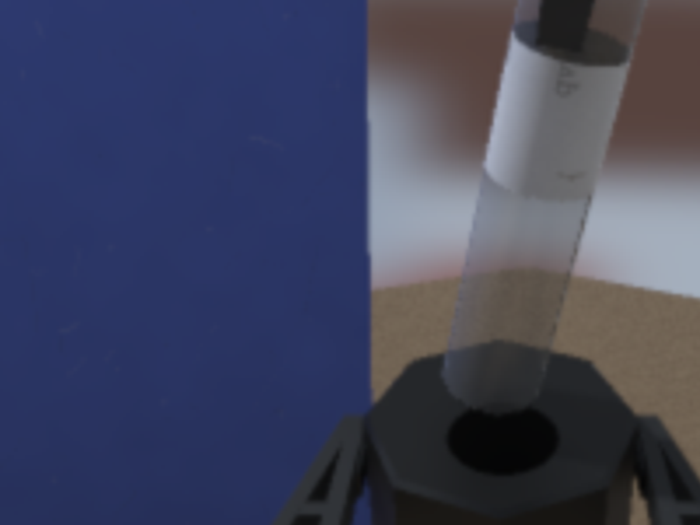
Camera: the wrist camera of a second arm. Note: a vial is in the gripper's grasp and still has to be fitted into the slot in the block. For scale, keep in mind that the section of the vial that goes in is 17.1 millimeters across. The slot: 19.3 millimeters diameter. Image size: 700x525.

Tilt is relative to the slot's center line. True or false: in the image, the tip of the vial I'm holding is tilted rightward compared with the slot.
False
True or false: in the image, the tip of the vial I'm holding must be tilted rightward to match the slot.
True
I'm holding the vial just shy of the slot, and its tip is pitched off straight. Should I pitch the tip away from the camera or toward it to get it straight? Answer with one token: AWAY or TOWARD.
TOWARD
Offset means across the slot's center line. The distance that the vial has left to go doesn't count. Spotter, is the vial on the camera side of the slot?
No
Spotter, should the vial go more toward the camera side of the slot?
Yes
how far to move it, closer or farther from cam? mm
closer, 7.9 mm
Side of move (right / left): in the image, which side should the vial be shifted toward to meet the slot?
Right
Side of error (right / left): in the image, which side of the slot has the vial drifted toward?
Left
